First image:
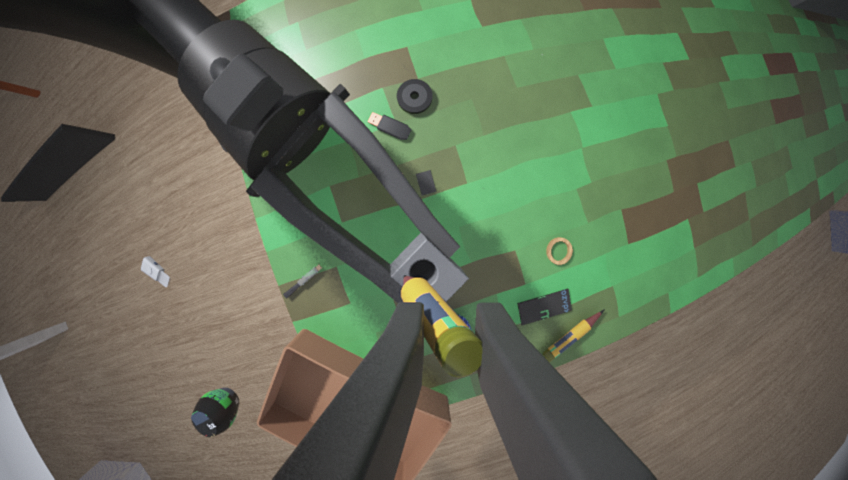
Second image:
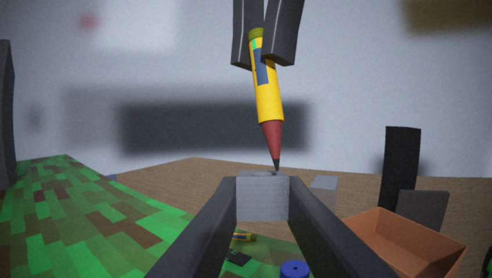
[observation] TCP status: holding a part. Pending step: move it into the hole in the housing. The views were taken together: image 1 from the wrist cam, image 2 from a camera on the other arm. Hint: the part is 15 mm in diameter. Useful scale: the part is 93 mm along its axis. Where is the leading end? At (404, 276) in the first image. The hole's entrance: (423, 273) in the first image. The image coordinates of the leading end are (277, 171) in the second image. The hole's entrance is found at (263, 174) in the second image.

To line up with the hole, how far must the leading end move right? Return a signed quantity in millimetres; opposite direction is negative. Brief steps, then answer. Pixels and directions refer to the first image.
Leading end at (404, 276), hole at (423, 273)
Gap along the axis ≈ 2.6 mm
Pushed straight in, it lands at (404, 274)
Its miss has a component of 18.7 px left
Scale that way ≈ 1.79 px/mm
Offset = 18.7 / 1.79 = 10.4 mm
Answer: 10.4
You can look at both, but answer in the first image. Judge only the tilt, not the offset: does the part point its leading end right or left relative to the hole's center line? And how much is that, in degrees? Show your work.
Leading end at (404, 276)
50 mm back along its center line: (428, 309)
If it were straight, that would be at (411, 311)
The difference has a component of 17.6 px right
At about 2.39 px/mm, that's 17.6 / 2.39 = 7.4 mm
Its tail end leans asin(7.4 / 50) = 9° that way, so its leading end points left
Answer: Left, 9 deg
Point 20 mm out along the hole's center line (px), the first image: (427, 284)
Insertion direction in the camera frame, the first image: [-0.13, -0.20, 0.97]
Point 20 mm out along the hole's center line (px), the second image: (263, 140)
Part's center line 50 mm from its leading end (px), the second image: (266, 88)
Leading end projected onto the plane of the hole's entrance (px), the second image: (277, 175)
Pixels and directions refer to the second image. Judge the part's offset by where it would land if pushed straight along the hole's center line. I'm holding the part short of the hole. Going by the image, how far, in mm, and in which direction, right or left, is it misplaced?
8.4 mm, right
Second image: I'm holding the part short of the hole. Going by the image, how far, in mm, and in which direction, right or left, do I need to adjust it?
8.4 mm, left
